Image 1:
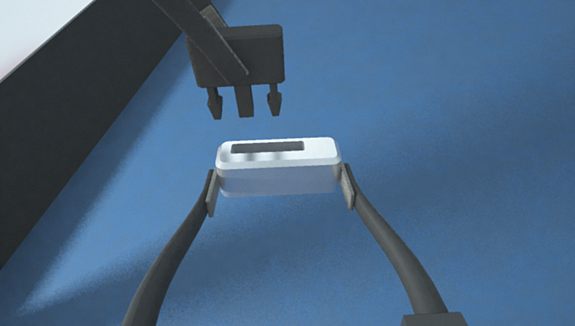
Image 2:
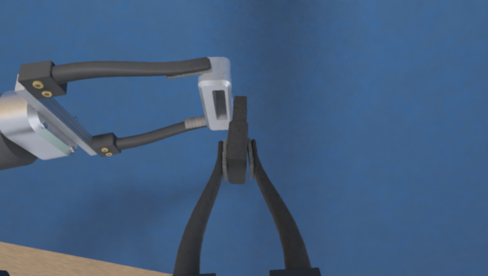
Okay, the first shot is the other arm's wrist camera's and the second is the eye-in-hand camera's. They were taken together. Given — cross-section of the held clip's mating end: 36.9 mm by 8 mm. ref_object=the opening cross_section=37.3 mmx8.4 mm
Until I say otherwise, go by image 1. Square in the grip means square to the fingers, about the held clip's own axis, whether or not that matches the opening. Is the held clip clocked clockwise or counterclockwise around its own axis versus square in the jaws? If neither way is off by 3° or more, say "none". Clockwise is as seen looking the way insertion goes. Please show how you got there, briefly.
Across its leading end, its midline runs from (214, 115) to (279, 111)
Square in the fingers, that would run from (214, 115) to (279, 111)
So it's rolled about 0°
Answer: none
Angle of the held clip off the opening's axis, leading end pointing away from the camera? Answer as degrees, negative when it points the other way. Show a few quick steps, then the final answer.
If it were straight, the held clip would be seen about 58° from end-on
It's seen about 52° from end-on
Its rear end leans 58 - 52 = 6° closer to the camera, so its leading end points farther from the camera
Answer: 6
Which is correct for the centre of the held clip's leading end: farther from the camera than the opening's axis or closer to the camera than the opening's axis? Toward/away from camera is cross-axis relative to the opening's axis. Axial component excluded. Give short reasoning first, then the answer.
Image 1: leading end at (246, 113), opening at (267, 147)
Image 2: leading end at (241, 111), opening at (220, 106)
Let g be the gap along the axis, d the offset away from image 1's camera, and s the offset to the right in image 1
s ≈ -9.0 mm
In image 1 it looks 18.2 mm out along the axis: 0.79 g + 0.61 d + 0.02 s = 18.2
In image 2 it looks 13.6 mm across the axis (right is positive): 0.99 d + 0.14 s = 13.6
Solving: g = 11.7 mm, d = 15.0 mm
Answer: Farther
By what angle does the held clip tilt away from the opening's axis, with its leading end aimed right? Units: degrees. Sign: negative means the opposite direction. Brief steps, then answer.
Leading end at (246, 113)
30 mm back along its center line: (238, 60)
If it were straight, that would be at (240, 56)
The difference has a component of 2.1 px left
At about 2.22 px/mm, that's 2.1 / 2.22 = 0.9 mm
Its rear end leans asin(0.9 / 30) = 2° that way, so its leading end points right
Answer: 2
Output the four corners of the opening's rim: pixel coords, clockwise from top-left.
(231, 143), (303, 140), (305, 150), (230, 153)
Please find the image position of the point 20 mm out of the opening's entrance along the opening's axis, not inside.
(265, 113)
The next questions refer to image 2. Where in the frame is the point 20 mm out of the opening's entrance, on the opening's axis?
(220, 130)
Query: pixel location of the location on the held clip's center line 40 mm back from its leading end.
(236, 167)
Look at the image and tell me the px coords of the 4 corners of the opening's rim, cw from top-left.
(211, 90), (224, 89), (227, 119), (216, 120)
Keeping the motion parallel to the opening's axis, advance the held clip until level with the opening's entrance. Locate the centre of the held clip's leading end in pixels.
(240, 97)
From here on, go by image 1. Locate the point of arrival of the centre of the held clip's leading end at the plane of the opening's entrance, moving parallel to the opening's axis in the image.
(249, 131)
